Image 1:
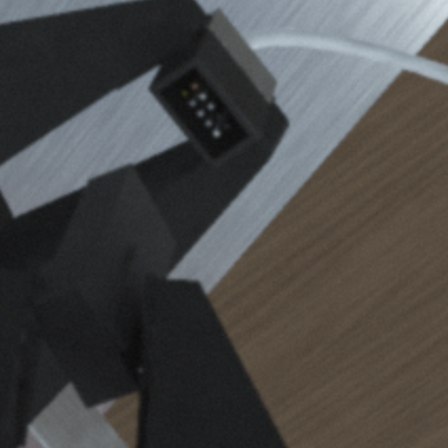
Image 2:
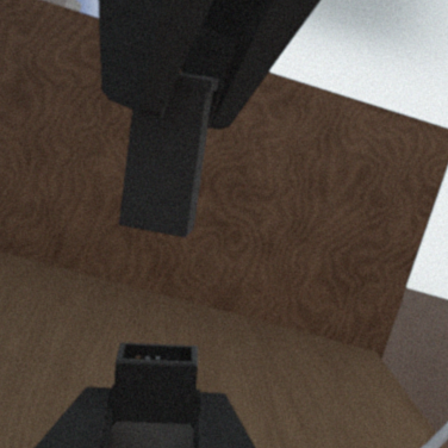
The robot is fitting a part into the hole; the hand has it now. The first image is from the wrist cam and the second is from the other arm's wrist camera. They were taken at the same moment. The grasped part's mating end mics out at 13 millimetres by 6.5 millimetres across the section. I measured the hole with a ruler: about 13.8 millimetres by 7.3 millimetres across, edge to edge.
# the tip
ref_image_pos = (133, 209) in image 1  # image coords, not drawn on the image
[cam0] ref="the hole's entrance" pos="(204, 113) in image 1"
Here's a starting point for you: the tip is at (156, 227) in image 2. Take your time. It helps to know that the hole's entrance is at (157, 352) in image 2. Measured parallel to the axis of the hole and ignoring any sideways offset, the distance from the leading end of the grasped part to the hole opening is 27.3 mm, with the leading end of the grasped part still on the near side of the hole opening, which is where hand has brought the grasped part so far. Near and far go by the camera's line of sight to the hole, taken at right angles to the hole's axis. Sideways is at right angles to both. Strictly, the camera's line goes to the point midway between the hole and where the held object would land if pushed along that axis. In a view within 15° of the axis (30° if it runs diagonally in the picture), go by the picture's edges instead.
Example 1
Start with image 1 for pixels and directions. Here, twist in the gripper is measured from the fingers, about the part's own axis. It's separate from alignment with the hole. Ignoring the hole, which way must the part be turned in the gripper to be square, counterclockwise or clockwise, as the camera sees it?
It must be turned clockwise in the gripper.
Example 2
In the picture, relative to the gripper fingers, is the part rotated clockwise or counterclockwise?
It's rotated counterclockwise.
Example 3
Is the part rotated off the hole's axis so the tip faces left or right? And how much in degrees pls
3 degrees left
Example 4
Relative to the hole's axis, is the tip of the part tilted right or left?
left
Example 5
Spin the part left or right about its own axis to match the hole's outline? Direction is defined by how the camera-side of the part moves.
left
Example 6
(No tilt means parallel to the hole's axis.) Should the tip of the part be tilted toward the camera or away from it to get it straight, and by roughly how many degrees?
Away from the camera, 4°
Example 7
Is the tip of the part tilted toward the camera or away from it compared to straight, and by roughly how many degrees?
Toward the camera, 4°
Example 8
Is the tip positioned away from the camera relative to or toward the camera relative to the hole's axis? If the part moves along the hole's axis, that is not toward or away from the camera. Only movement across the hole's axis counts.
away
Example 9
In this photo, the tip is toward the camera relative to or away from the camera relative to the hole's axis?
away
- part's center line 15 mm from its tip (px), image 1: (109, 275)
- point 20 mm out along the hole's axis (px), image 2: (163, 257)
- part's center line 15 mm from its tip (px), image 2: (166, 150)
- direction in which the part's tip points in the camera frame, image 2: [-0.14, 0.97, 0.20]
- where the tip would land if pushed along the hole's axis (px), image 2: (149, 363)
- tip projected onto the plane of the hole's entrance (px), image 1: (171, 126)
